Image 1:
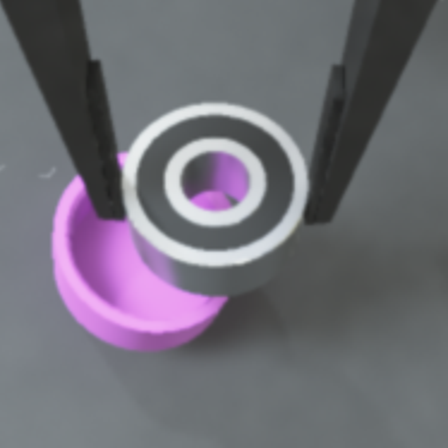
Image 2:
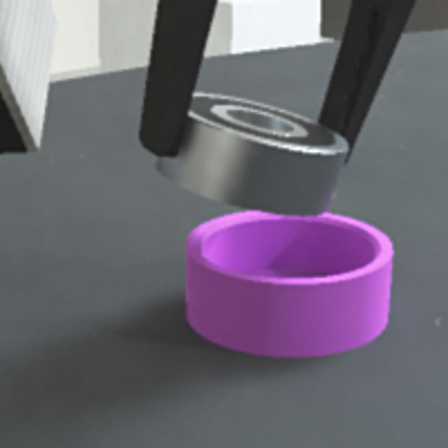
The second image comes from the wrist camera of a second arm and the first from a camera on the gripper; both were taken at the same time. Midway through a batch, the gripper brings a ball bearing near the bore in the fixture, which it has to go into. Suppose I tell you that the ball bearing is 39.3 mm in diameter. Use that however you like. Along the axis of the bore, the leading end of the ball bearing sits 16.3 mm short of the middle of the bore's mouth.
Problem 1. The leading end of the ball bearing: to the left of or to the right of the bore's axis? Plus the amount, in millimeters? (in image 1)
right, 12.0 mm
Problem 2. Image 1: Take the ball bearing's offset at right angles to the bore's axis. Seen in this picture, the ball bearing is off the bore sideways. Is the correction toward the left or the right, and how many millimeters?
Toward the left, 12.0 mm
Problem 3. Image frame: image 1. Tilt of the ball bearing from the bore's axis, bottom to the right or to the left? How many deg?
right, 14°
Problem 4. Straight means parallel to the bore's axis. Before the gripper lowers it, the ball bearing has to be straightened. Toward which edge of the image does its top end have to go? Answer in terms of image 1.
Right
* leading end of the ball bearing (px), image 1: [214, 219]
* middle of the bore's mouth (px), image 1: [151, 240]
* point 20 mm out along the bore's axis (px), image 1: [164, 200]
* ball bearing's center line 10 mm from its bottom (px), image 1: [215, 192]
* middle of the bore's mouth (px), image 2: [289, 243]
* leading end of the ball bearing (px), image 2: [242, 182]
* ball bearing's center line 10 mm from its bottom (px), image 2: [254, 138]
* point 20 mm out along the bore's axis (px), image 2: [291, 158]
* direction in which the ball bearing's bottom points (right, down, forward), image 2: [-0.27, 0.87, 0.42]
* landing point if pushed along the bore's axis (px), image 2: [241, 252]
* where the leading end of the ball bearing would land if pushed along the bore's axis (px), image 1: [200, 249]
